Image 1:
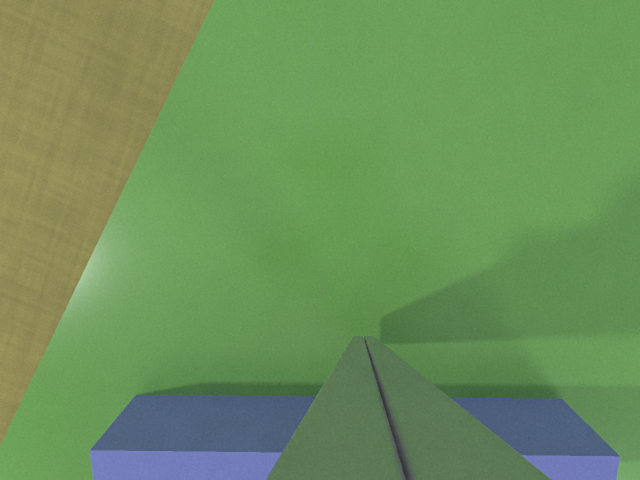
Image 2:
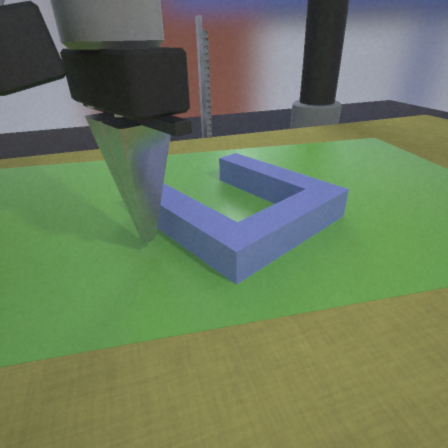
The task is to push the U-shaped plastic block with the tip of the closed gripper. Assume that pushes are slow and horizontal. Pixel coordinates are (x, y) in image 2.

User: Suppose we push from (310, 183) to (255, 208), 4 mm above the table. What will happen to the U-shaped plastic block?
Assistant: It slides along with almost no turn.
